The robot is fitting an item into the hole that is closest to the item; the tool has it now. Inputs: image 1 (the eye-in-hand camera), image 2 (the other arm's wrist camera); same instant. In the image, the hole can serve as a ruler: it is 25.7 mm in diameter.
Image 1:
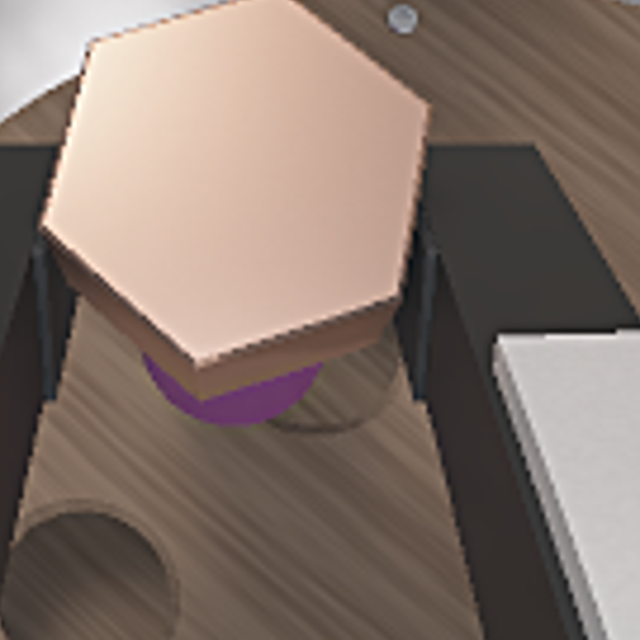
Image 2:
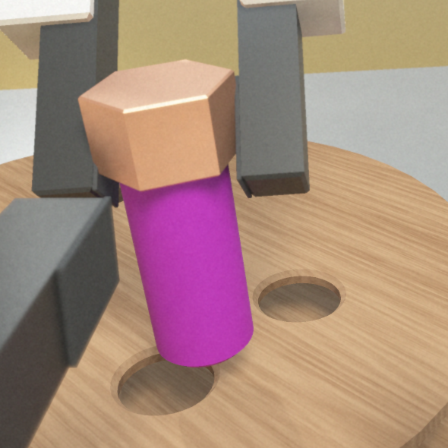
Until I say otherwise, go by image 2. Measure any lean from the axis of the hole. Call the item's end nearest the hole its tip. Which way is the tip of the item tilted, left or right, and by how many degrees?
Right, 3 degrees

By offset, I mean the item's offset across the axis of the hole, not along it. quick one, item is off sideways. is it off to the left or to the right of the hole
to the right

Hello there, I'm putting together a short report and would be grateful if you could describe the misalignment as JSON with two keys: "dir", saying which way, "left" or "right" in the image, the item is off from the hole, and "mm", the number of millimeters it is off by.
{"dir": "right", "mm": 11.8}
